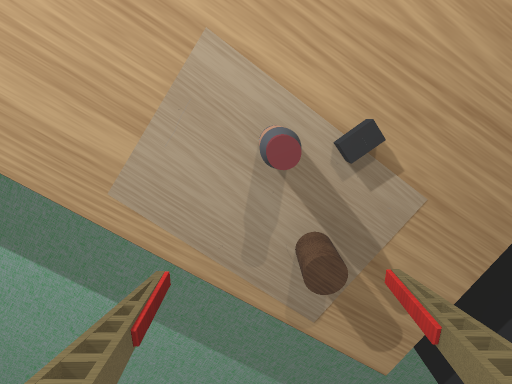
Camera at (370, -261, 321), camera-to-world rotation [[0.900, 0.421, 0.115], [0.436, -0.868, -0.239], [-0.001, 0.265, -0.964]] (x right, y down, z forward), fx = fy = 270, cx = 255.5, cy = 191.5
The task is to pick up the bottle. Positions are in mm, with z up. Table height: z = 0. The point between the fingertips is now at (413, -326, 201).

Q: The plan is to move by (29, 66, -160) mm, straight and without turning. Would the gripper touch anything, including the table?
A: Yes

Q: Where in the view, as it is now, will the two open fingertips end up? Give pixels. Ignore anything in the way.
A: (267, 148) and (372, 147)

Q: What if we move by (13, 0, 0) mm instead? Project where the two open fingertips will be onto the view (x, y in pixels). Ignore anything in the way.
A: (194, 287) and (406, 285)

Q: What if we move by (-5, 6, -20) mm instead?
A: (177, 246) and (367, 245)

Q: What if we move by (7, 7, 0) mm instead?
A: (187, 272) and (403, 270)
